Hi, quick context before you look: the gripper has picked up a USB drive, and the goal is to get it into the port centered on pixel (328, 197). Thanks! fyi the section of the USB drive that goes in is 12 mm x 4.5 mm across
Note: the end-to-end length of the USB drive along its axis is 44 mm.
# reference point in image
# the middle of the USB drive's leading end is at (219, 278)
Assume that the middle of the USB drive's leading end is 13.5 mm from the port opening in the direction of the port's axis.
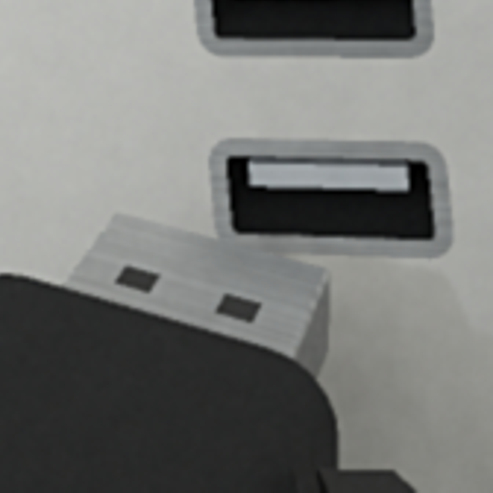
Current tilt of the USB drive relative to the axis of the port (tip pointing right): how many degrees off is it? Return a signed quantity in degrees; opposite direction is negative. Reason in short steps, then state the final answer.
Tip at (219, 278)
10 mm back along its center line: (157, 389)
If it were straight, that would be at (197, 396)
The difference has a component of 41.3 px left
At about 21.81 px/mm, that's 41.3 / 21.81 = 1.9 mm
Its tail end leans asin(1.9 / 10) = 11° that way, so its tip points right
=> 11
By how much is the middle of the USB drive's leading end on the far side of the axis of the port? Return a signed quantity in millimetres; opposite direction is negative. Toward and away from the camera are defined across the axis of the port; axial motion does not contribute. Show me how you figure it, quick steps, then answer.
Tip at (219, 278), port at (328, 197)
Gap along the axis ≈ 13.5 mm
Pushed straight in, it lands at (240, 160)
Its miss has a component of 16.7 px toward the camera
Scale that way ≈ 15.95 px/mm
Offset = 16.7 / 15.95 = 1.0 mm
=> -1.0
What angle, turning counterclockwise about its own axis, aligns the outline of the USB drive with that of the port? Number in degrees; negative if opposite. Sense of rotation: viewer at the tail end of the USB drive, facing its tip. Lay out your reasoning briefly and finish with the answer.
Across its tip, its midline runs from (114, 249) to (330, 310)
Matched to the port, that would run from (114, 263) to (330, 295)
So it's rolled about 7° clockwise
=> 7
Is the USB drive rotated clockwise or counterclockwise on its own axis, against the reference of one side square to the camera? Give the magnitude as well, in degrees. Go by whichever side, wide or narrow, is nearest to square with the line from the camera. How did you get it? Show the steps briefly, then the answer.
Across its tip, its midline runs from (114, 249) to (330, 310)
Square to the camera, that would run from (125, 206) to (318, 356)
So it's rolled about 25° counterclockwise
=> Counterclockwise, 25 degrees
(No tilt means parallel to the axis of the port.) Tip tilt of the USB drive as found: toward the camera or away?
As found, the tip is tilted 2° toward the camera.
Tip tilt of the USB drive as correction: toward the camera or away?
As correction, the tip should be tilted 2° away from the camera.
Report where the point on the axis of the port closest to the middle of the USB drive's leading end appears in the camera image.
(322, 324)
